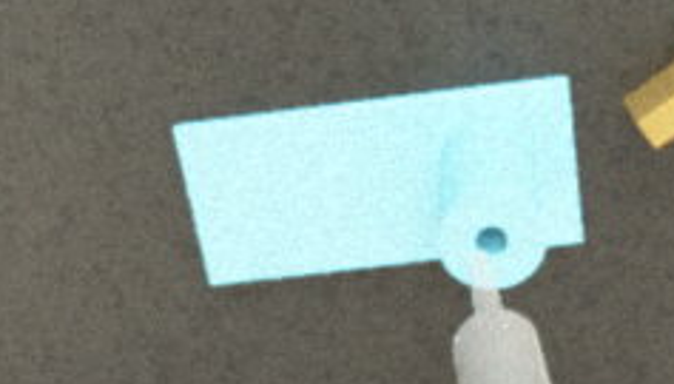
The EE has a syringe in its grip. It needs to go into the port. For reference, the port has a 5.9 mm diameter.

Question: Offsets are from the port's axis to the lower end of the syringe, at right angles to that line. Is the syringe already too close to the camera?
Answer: Yes
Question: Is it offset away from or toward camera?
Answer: Toward
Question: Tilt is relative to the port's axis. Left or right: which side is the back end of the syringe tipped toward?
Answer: Right
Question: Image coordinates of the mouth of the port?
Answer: (491,241)
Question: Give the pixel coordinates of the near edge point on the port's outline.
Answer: (490,225)
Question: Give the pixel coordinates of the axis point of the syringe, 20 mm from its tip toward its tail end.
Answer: (492,328)
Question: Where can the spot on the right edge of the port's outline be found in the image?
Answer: (508,240)
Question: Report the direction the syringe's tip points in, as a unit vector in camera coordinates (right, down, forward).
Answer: [-0.06, -0.47, 0.88]
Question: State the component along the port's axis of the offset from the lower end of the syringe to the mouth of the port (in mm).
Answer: 11.1
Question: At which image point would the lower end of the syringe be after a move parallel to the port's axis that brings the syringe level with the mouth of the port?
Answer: (476,230)
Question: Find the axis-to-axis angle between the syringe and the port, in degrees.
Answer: 7
